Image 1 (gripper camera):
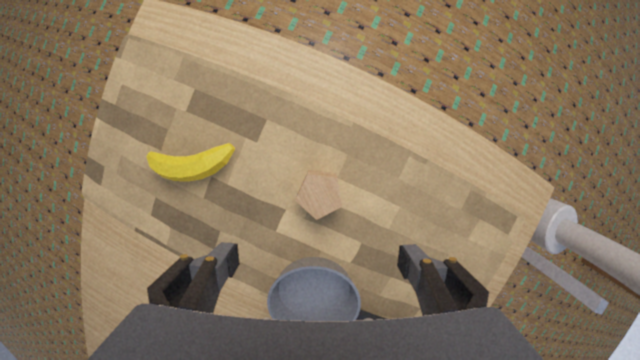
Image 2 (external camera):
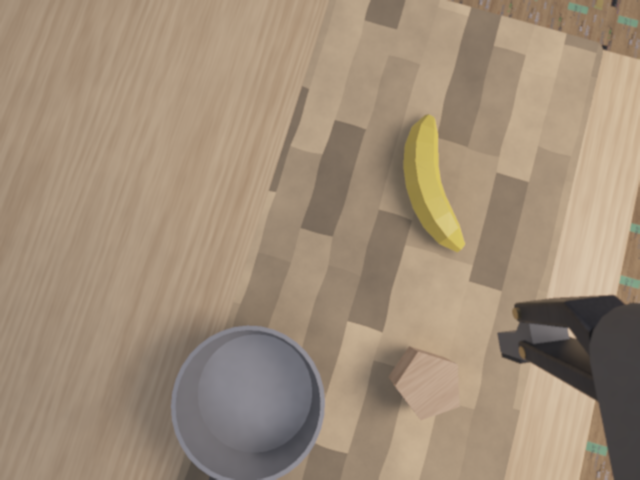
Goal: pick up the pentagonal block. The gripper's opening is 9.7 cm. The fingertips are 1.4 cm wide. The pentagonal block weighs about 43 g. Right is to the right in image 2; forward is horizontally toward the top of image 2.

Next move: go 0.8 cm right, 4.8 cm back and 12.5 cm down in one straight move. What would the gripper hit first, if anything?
Nothing
